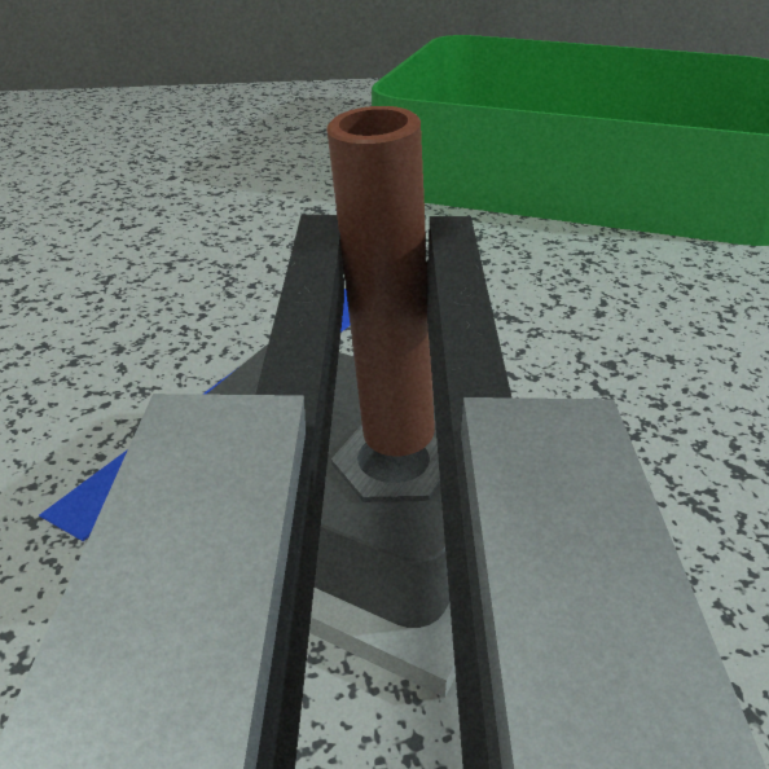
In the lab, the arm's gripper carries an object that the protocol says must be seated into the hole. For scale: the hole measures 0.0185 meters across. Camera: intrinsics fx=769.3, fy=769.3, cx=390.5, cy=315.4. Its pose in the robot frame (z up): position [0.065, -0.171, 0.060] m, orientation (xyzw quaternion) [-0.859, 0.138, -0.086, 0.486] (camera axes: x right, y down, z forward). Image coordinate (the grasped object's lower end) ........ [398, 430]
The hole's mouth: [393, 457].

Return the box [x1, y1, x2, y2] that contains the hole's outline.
[357, 434, 429, 482]
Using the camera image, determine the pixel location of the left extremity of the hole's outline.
[357, 456]
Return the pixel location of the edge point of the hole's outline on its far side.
[394, 434]
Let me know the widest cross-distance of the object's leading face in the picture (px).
71 px
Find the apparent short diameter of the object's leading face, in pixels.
50 px
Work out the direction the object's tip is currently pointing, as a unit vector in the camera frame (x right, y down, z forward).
[0.07, 0.81, 0.58]
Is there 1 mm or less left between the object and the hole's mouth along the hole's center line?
No
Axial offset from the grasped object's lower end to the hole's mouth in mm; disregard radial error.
13.9 mm
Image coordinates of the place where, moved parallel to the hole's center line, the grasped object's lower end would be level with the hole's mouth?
[397, 473]
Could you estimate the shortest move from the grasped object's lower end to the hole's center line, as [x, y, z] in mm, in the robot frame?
[1.0, 6.0, 0.0]
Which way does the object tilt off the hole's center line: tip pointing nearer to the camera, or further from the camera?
Further
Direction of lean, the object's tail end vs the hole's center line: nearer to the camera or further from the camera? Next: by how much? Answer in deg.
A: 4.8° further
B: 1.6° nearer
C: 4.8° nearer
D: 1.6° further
C
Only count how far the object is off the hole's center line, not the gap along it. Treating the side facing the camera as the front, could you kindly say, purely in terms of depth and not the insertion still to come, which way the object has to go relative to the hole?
Toward the back
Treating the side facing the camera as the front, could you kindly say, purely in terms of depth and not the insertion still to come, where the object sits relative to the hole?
In front of it
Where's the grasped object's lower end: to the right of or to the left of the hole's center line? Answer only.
Right
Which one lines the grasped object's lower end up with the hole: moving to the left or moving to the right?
Left
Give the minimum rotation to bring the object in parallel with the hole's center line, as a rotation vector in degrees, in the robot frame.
[-3, 6, 0]
